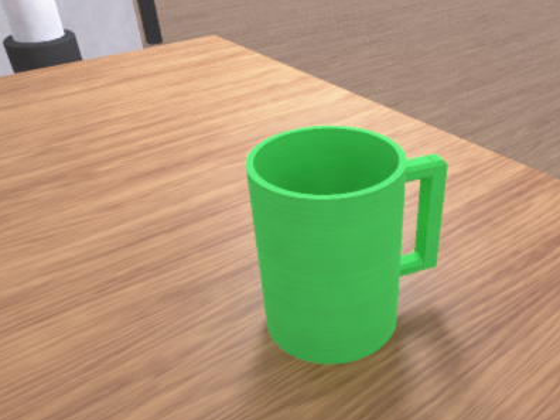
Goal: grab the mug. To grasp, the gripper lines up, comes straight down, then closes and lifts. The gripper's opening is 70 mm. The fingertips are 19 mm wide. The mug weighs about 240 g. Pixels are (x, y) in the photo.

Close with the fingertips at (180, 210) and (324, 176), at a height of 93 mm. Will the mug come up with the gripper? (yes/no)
yes
